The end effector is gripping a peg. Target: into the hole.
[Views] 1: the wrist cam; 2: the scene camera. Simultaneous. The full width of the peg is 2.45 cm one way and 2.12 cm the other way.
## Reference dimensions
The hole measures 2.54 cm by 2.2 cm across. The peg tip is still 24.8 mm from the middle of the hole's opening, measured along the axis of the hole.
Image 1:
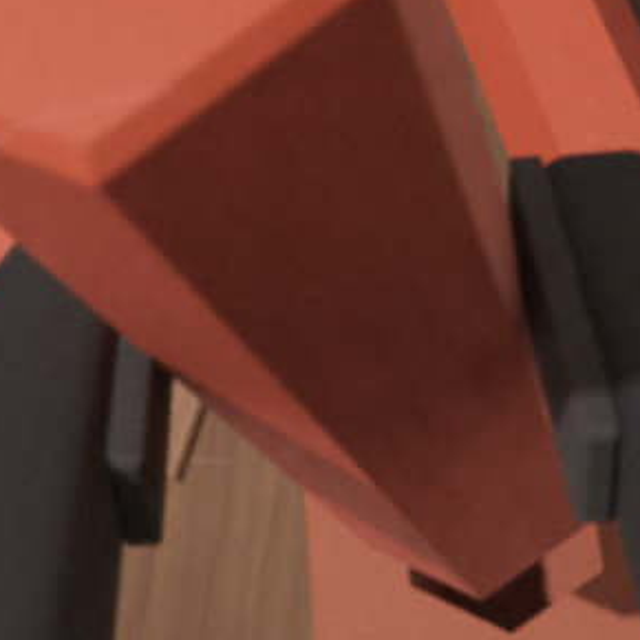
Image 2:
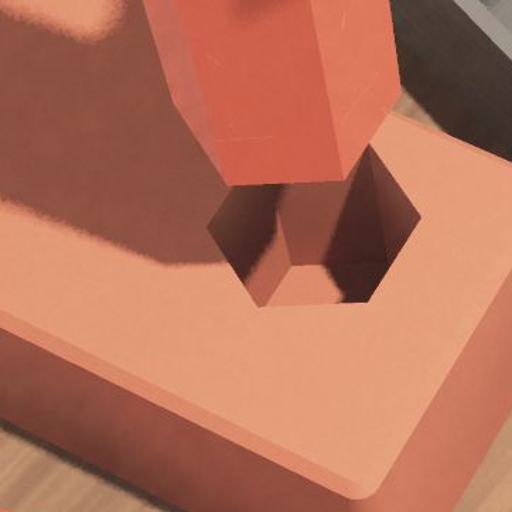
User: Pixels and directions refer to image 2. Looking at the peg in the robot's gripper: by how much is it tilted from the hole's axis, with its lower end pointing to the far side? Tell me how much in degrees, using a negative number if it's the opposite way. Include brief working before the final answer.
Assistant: If it were straight, the peg would be seen about 34° from end-on
It's seen about 34° from end-on
Its upper end leans 34 - 34 = 0°
Final answer: 0
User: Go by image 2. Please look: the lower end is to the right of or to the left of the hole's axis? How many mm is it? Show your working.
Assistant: Lower end at (288, 103), hole at (313, 222)
Gap along the axis ≈ 24.8 mm
Pushed straight in, it lands at (314, 220)
Its miss has a component of 1.2 px right
Scale that way ≈ 8.56 px/mm
Offset = 1.2 / 8.56 = 0.1 mm
Final answer: right, 0.1 mm
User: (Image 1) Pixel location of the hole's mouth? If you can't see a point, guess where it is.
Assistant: (497, 523)
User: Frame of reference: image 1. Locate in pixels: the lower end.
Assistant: (468, 479)
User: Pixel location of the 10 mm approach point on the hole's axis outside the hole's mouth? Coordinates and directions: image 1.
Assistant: (486, 506)
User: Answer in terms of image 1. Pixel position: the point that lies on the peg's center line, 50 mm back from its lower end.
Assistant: (369, 325)
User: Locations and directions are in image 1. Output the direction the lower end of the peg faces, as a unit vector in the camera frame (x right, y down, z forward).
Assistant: [0.33, 0.37, 0.87]
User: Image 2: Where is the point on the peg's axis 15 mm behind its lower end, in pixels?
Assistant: (270, 21)
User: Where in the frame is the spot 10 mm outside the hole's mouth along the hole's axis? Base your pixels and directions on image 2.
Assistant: (303, 177)
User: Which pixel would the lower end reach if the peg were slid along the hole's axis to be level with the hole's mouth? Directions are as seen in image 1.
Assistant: (497, 524)
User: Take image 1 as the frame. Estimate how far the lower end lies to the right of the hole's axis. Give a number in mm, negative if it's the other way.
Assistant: 0.0
